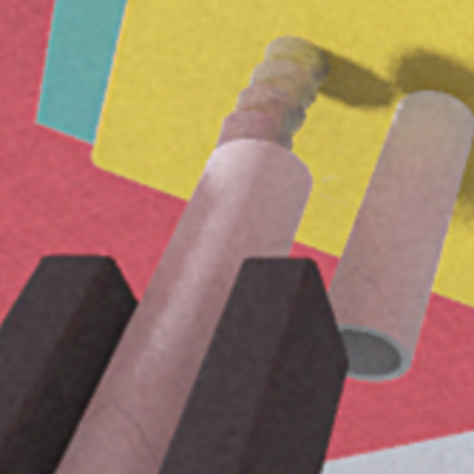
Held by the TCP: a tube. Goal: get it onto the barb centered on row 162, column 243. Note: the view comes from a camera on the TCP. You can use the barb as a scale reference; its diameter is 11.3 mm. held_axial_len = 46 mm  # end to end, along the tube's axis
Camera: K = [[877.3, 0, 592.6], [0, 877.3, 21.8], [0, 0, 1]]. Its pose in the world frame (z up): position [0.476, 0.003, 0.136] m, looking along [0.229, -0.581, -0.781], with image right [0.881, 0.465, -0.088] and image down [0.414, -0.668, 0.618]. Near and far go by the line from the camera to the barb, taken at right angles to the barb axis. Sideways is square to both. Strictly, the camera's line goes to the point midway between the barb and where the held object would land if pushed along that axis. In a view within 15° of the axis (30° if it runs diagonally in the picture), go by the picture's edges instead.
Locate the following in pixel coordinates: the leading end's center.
(261, 173)
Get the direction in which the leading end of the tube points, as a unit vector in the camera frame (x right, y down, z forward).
[0.02, -0.61, 0.79]
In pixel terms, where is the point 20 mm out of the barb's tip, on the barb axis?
(184, 272)
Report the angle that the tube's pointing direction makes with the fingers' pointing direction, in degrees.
0.0°
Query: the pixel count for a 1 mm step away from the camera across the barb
4.1
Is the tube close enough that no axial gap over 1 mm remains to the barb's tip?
No
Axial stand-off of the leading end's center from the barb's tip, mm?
6.9 mm
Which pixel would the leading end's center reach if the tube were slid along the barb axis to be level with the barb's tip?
(279, 138)
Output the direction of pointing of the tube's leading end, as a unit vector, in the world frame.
[-0.06, -0.04, -1.00]
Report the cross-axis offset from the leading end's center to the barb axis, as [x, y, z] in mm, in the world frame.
[-3.5, -8.4, 0.0]
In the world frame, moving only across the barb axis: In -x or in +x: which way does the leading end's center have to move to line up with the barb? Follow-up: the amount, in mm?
-x, 3.5 mm
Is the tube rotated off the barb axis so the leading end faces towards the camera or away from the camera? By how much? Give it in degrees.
Away, 2.5°
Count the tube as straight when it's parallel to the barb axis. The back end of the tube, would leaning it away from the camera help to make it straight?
Yes
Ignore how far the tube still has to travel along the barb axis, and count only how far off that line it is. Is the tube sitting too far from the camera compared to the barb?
No
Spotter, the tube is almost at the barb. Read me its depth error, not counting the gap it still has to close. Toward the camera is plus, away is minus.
+8.6 mm
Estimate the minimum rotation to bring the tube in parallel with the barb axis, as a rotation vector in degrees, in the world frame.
[2, -3, 0]
